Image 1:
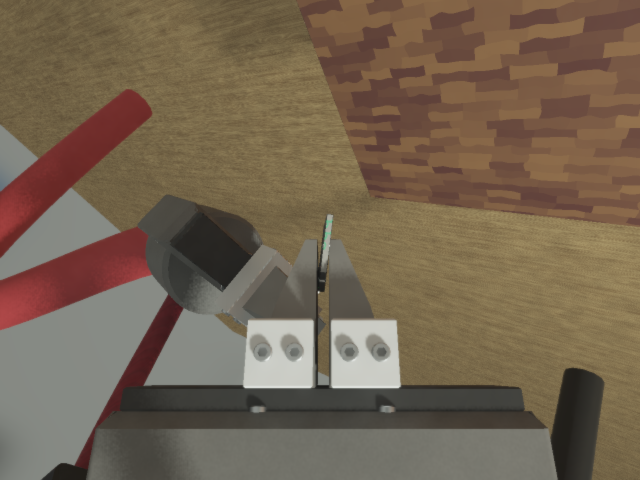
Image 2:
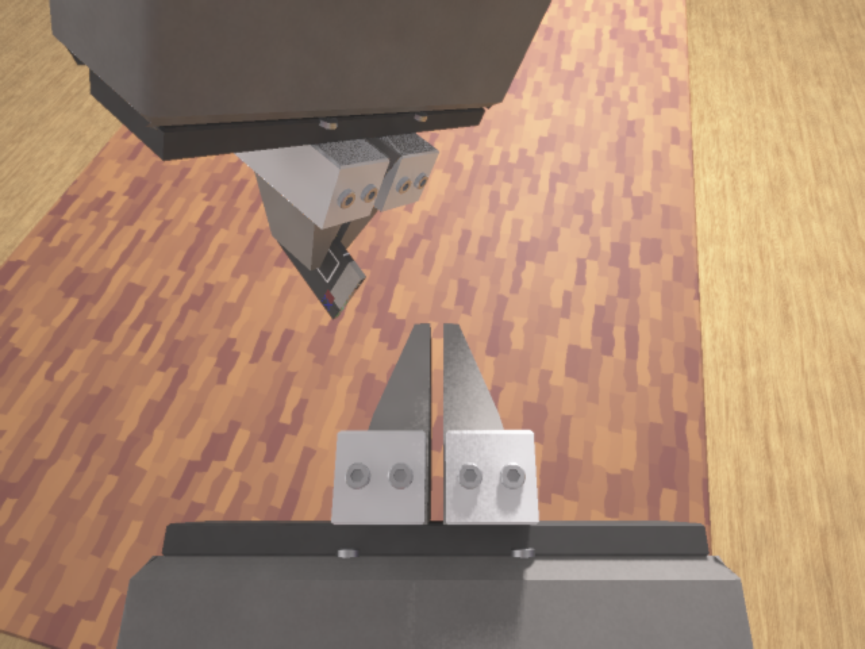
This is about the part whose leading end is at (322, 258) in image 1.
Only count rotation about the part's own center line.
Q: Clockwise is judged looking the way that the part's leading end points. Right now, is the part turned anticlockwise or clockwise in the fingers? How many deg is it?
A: clockwise, 7°
